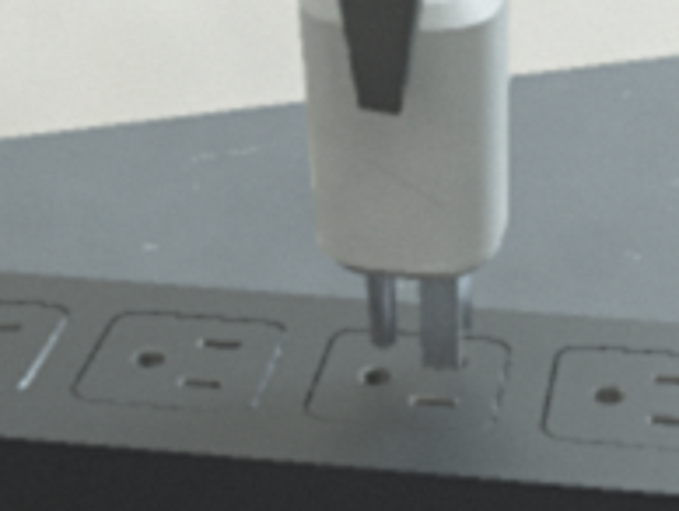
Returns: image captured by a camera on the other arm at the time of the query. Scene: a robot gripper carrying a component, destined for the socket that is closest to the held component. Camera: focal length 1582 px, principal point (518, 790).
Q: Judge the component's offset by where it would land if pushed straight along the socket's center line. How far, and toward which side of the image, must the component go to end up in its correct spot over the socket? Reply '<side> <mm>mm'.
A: left 2mm
